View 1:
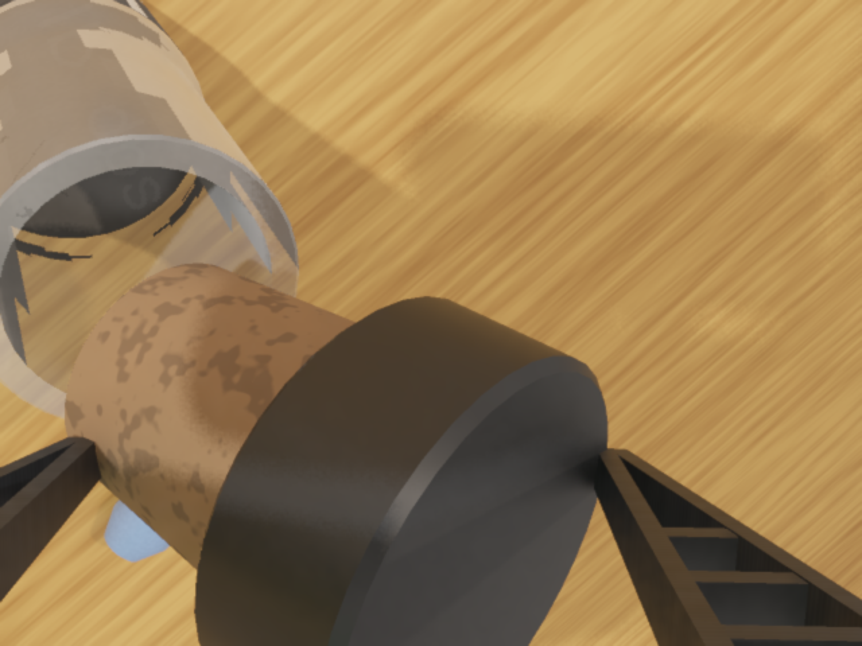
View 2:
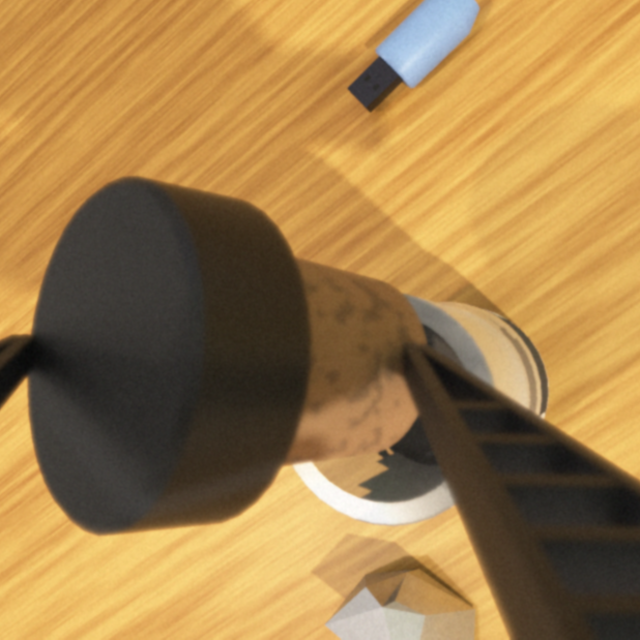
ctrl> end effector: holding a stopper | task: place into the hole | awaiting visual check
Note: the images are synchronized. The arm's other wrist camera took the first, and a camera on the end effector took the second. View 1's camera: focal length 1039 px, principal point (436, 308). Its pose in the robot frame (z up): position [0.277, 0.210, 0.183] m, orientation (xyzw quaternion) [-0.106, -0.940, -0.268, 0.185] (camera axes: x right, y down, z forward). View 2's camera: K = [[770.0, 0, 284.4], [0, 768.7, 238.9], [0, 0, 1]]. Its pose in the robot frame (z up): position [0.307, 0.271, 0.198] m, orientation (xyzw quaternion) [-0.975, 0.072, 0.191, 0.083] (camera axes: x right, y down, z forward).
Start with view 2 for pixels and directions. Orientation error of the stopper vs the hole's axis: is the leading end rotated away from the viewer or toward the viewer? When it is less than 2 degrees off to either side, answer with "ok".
Toward
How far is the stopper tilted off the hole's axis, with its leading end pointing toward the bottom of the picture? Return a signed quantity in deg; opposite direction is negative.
7
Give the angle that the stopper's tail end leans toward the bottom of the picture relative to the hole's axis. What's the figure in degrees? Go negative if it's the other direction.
-7
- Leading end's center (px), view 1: (170, 375)
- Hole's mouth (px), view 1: (142, 292)
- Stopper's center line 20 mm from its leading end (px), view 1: (304, 458)
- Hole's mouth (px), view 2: (379, 406)
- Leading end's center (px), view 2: (360, 364)
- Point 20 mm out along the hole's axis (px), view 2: (337, 415)
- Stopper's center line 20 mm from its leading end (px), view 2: (252, 357)
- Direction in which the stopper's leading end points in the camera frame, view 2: [0.76, 0.15, 0.63]
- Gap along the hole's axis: 0.0074 m
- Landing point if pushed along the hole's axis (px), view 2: (374, 363)
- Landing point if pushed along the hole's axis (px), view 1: (156, 341)
